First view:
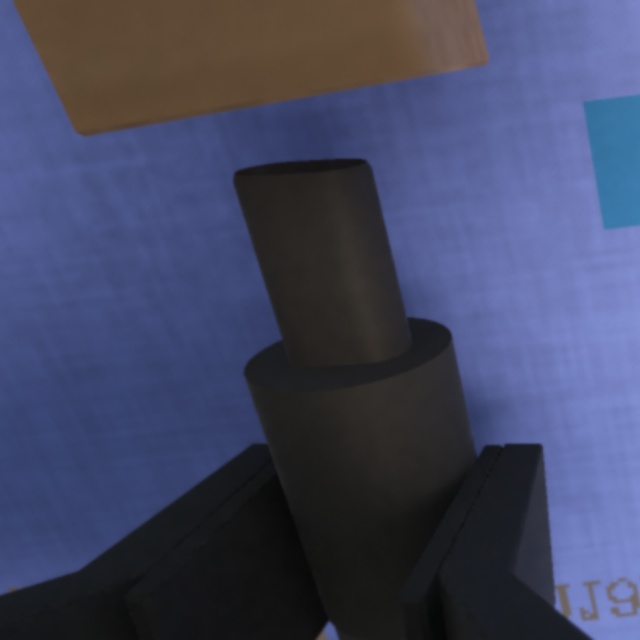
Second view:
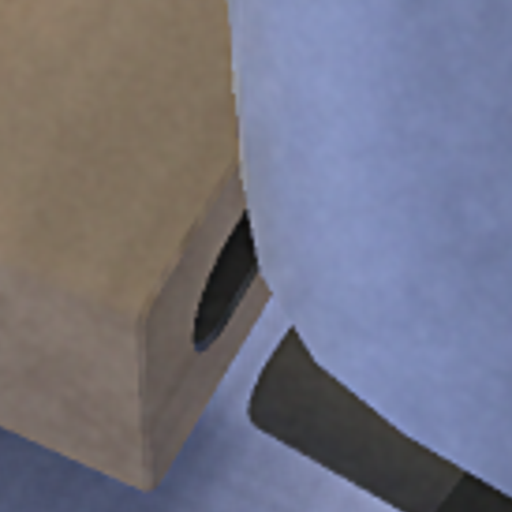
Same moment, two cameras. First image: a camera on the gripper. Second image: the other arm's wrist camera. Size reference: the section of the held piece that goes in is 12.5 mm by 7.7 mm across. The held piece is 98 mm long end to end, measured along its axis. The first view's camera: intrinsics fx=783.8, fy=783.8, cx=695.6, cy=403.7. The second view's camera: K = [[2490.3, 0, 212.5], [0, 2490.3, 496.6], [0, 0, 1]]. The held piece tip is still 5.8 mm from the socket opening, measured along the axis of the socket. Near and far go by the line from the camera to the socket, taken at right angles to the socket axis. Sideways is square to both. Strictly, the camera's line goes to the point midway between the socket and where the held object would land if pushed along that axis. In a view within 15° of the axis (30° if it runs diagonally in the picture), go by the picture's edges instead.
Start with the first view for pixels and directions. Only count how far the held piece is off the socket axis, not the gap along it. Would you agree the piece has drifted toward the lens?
No
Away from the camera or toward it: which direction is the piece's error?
Away from the camera.
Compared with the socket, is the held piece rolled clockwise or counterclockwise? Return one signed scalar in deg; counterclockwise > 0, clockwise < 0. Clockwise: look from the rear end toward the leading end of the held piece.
2
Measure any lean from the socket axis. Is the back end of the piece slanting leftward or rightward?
It slants leftward.
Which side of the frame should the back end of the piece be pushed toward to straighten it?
Right
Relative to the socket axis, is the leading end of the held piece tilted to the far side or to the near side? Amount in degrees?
4° to the near side
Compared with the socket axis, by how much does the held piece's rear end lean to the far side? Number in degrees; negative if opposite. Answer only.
4
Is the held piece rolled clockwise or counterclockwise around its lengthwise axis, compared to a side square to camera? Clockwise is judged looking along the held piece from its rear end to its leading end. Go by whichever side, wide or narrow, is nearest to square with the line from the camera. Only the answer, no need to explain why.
Counterclockwise
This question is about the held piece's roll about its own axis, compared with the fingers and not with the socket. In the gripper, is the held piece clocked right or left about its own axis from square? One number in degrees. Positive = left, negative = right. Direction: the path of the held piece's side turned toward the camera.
0
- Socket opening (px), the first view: (311, 96)
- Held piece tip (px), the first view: (301, 166)
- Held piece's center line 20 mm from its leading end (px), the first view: (354, 361)
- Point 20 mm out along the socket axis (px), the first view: (385, 308)
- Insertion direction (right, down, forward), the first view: [-0.16, -0.89, -0.43]
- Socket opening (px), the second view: (245, 253)
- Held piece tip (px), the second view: (296, 345)
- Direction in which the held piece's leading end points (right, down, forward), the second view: [-0.84, -0.49, 0.24]
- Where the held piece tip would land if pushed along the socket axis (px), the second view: (218, 311)
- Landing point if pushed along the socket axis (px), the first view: (277, 101)
